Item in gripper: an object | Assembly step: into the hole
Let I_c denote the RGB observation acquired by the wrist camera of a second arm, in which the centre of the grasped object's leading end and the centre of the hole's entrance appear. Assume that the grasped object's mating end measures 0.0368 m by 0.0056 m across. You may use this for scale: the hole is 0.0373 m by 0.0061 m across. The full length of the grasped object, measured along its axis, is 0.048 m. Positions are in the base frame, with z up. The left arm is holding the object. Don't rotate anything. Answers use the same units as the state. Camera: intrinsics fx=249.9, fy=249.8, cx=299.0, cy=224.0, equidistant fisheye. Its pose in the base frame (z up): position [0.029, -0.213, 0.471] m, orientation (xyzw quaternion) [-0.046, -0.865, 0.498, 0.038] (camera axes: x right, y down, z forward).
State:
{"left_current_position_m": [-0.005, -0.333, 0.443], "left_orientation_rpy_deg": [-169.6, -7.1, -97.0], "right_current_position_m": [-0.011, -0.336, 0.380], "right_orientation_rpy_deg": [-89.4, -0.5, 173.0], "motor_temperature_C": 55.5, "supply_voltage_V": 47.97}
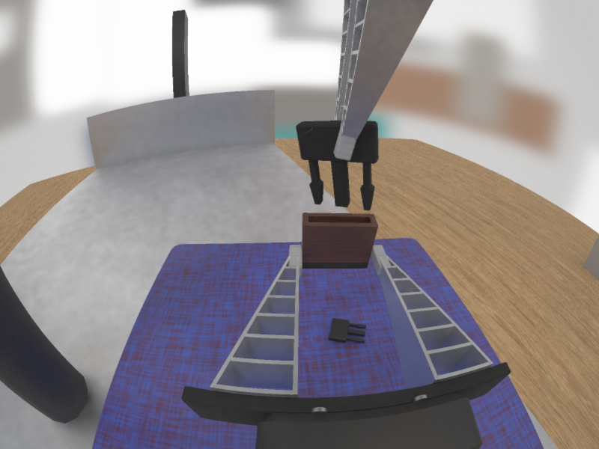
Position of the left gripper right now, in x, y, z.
[-0.005, -0.333, 0.443]
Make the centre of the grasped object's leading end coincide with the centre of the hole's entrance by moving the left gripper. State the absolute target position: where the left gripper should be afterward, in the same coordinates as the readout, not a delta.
[-0.004, -0.331, 0.434]
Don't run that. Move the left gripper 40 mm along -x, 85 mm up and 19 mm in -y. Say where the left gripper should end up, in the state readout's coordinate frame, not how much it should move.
[-0.045, -0.352, 0.528]
